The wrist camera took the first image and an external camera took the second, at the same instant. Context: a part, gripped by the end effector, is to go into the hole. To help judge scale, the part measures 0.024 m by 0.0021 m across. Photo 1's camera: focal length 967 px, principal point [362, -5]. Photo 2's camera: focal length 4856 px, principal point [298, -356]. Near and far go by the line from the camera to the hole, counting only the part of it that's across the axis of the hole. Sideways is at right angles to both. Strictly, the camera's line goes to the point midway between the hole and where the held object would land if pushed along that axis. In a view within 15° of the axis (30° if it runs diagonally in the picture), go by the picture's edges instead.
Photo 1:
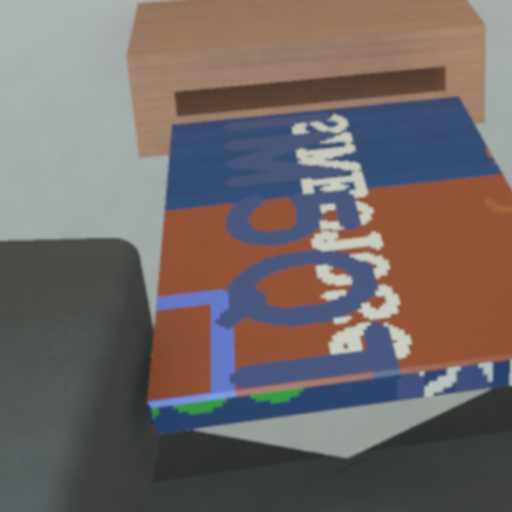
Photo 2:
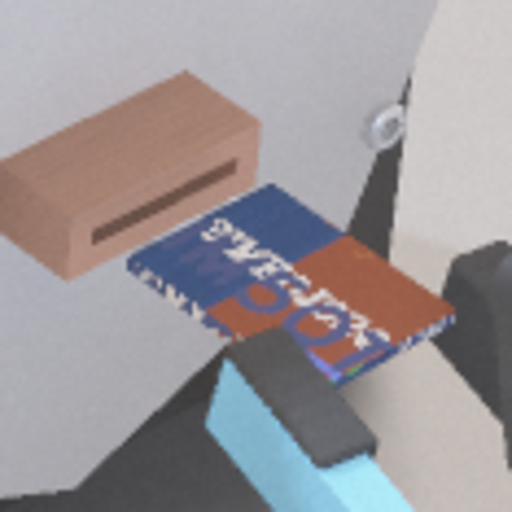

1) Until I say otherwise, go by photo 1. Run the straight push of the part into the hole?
Yes. It's lined up and straight, so guide it straight in.
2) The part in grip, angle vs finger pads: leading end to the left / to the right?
Left
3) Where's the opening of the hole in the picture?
[313, 91]
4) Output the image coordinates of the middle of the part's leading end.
[318, 120]
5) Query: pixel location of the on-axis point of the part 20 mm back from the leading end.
[350, 258]
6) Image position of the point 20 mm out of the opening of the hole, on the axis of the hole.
[340, 210]
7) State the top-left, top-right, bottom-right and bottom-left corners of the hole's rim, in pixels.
[173, 91], [445, 66], [446, 90], [176, 116]
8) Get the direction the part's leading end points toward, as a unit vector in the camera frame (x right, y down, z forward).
[-0.14, -0.32, 0.94]
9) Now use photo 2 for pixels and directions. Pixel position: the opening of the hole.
[165, 201]
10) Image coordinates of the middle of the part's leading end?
[198, 224]
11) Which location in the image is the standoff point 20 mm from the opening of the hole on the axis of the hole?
[279, 281]
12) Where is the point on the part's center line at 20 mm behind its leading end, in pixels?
[314, 305]
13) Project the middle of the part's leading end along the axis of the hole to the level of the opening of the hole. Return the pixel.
[164, 200]
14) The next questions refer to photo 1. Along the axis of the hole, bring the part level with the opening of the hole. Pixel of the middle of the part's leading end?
[311, 90]
